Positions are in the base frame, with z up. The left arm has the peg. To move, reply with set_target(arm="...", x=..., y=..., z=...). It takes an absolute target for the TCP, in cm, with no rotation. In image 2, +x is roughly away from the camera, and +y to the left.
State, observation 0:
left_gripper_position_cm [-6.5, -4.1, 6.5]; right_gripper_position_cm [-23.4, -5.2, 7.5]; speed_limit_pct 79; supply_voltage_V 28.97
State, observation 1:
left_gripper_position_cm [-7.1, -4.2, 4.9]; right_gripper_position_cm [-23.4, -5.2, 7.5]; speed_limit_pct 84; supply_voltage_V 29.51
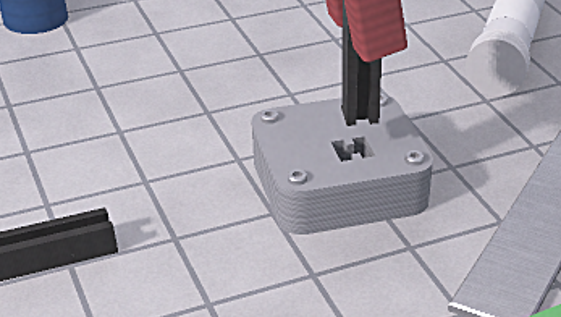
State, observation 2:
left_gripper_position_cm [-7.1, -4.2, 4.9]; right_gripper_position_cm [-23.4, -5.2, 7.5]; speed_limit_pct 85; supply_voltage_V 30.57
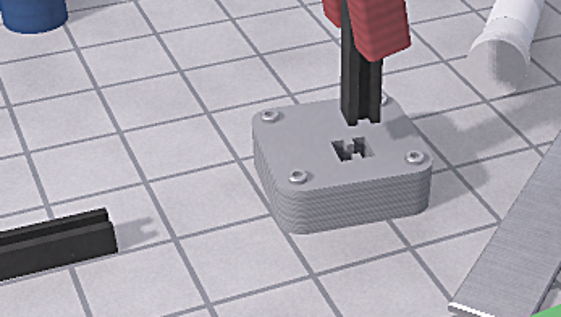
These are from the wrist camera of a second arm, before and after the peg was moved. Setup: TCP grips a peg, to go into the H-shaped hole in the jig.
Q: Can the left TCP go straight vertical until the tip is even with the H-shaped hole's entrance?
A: set_target(arm="left", x=-7.1, y=-4.2, z=3.9)
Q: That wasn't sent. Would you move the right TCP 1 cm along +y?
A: set_target(arm="right", x=-23.4, y=-4.2, z=7.5)
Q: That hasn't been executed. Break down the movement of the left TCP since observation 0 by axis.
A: [-0.6, -0.1, -1.6]
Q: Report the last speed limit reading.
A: 85%
